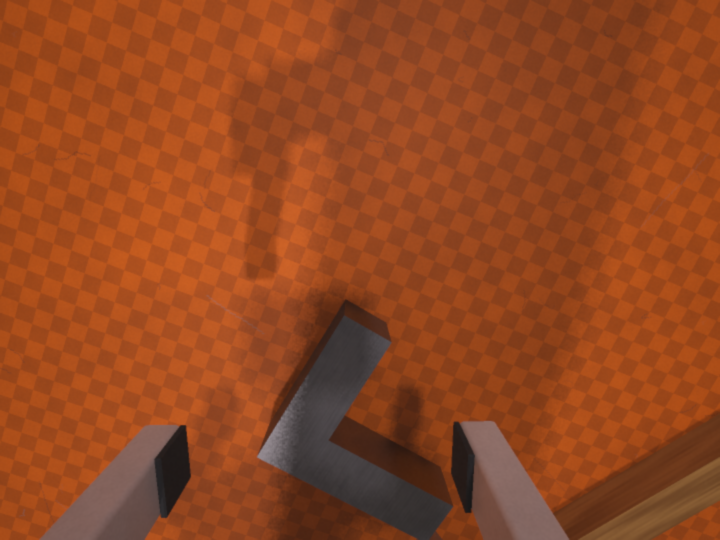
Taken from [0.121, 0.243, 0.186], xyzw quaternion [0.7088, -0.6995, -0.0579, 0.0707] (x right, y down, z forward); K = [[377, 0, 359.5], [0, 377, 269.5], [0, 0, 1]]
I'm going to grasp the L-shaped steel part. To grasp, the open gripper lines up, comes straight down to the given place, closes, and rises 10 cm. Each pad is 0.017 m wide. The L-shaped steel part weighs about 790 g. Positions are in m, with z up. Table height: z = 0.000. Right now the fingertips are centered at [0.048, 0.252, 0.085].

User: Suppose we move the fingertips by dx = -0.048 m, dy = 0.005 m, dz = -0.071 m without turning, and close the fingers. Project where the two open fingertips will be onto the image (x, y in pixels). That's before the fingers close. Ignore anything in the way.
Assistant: [245, 443] and [400, 441]

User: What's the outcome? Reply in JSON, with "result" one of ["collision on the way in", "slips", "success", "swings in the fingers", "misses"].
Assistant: {"result": "success"}

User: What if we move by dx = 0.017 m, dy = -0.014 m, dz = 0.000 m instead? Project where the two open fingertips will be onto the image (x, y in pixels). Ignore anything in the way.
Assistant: [232, 397] and [501, 394]

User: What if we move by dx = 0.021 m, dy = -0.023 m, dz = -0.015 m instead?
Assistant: [276, 361] and [513, 359]
